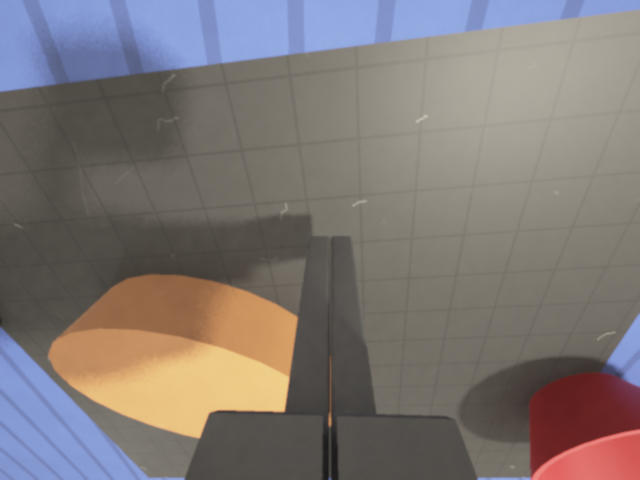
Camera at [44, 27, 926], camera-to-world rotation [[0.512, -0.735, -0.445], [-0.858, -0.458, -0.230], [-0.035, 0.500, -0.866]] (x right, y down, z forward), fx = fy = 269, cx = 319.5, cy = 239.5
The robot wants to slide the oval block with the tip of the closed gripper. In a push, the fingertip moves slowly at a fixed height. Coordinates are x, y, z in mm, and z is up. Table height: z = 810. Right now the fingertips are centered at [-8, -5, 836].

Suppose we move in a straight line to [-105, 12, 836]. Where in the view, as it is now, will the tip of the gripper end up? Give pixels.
[211, 370]

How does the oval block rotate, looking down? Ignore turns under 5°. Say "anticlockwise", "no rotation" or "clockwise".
no rotation

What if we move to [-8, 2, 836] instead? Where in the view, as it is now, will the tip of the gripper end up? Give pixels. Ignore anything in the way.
[314, 251]

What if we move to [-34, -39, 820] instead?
[358, 305]
